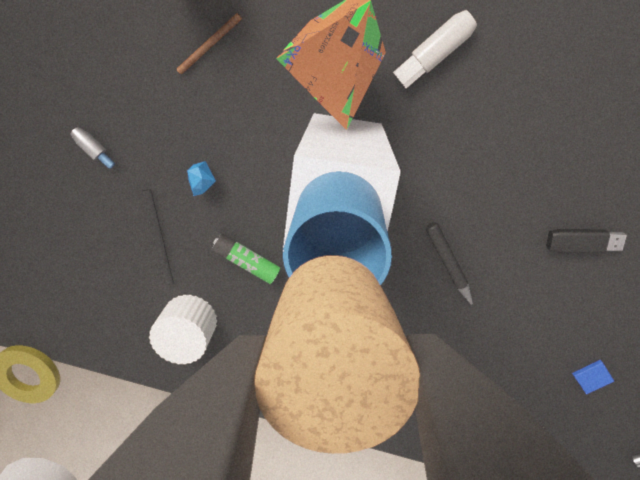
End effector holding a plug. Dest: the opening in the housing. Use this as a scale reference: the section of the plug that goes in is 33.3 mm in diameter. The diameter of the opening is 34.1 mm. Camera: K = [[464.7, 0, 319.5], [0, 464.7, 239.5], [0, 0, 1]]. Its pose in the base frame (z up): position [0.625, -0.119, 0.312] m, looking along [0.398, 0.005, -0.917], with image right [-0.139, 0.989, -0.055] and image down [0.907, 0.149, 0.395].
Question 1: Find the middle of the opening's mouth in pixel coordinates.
(336,257)
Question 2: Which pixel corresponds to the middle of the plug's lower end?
(332,303)
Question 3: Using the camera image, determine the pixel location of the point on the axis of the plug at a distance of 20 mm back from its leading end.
(334,338)
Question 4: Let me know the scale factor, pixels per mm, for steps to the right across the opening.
2.9
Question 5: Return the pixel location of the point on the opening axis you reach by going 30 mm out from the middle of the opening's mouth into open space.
(334,302)
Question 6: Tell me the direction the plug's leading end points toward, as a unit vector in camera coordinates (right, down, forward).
[0.00, -0.32, 0.95]
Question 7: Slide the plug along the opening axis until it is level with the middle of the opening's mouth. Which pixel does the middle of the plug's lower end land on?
(334,262)
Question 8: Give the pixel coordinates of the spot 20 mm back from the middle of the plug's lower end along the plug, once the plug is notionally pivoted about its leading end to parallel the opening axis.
(330,343)
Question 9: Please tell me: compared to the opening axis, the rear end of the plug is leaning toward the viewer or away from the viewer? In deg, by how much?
4.6° toward
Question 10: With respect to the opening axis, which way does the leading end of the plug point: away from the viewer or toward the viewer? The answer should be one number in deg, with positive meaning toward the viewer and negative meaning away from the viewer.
-4.6
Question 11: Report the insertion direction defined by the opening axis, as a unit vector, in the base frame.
[0.00, 0.00, -1.00]
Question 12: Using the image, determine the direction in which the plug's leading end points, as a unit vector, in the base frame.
[0.09, -0.04, -1.00]
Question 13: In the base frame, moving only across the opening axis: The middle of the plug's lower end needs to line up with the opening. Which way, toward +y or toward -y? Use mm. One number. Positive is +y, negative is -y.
0.4
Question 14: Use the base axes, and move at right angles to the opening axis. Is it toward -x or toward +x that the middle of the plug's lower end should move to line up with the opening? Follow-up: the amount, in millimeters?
2.0 mm -x
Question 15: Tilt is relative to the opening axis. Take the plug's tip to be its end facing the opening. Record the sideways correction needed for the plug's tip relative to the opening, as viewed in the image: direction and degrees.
Right, 3.1°
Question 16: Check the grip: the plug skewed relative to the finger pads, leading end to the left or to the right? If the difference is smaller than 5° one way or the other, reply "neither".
neither
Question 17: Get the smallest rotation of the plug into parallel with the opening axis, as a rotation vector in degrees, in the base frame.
[3, 5, 0]
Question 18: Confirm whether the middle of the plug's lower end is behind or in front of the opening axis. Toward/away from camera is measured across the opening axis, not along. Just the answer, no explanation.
behind
